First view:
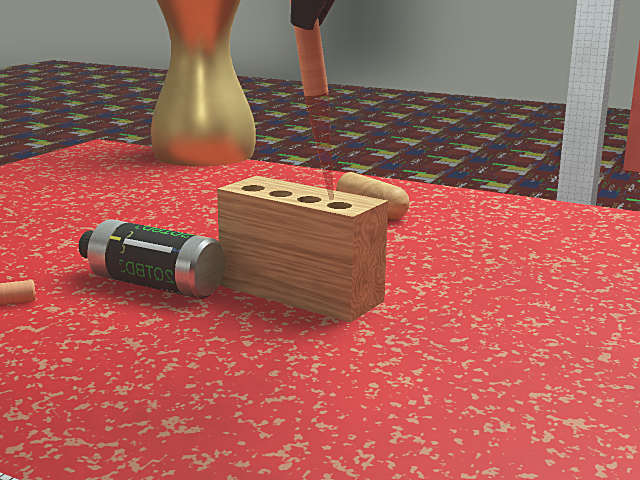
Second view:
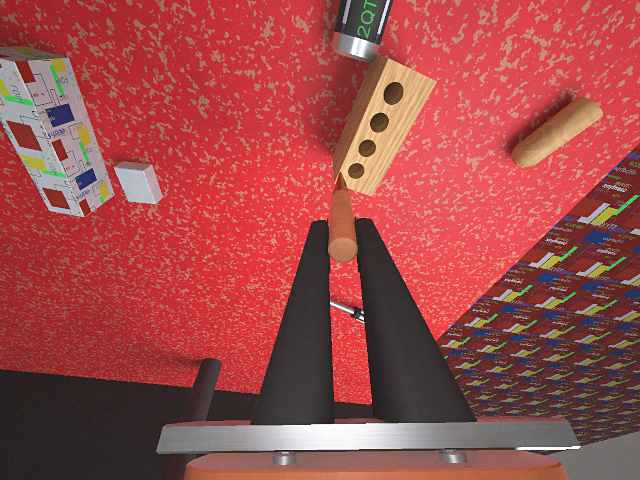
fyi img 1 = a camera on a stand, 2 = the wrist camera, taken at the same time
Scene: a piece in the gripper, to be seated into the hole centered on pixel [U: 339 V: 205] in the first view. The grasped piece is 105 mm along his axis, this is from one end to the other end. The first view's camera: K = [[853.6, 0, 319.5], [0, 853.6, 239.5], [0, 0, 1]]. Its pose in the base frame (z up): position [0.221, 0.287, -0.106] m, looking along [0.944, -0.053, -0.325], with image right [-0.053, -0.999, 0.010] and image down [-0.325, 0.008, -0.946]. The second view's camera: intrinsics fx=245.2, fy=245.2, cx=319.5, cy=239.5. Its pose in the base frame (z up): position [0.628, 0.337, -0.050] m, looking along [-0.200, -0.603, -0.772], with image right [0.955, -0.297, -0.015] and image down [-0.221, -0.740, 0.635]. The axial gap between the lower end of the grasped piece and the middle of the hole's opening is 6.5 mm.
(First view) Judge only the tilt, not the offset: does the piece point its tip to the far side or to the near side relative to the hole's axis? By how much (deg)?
1° to the far side

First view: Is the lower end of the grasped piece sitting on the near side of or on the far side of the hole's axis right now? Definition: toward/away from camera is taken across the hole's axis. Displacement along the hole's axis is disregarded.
near side

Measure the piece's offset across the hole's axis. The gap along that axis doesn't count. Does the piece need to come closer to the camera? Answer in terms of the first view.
No.

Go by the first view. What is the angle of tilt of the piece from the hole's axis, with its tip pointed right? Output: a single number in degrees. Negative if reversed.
9

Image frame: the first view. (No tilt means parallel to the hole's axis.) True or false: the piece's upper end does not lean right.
true

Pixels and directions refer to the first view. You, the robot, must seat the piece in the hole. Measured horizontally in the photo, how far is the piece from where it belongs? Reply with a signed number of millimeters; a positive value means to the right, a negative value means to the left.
-3.8 mm

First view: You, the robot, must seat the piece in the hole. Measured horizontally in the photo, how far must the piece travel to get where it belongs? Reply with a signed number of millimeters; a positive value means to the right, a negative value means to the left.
+3.8 mm
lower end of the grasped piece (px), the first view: [331, 199]
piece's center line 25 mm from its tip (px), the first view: [324, 149]
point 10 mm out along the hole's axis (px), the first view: [339, 186]
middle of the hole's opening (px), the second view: [356, 171]
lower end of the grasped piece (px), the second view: [340, 173]
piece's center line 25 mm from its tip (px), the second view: [340, 184]
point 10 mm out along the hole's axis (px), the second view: [357, 176]
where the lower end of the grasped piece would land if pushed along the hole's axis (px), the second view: [340, 169]
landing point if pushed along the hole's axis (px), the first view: [331, 212]

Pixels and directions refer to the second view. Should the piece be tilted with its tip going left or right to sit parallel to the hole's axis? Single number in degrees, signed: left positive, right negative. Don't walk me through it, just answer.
1
